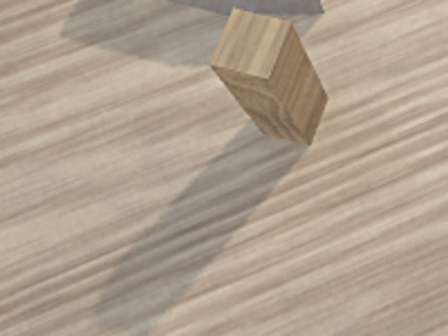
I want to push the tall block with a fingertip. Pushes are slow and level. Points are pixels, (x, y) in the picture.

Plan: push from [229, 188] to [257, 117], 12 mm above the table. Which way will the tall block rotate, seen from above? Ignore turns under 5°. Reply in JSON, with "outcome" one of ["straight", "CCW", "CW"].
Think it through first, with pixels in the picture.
In the picture, it goes mostly up.
The center of mass is at [275, 83]. Projected to the push's height, it's at [289, 105].
The push's line passes left of the center of mass.
Pushing up, left of the center of mass, turns it clockwise.
Answer: {"outcome": "CW"}
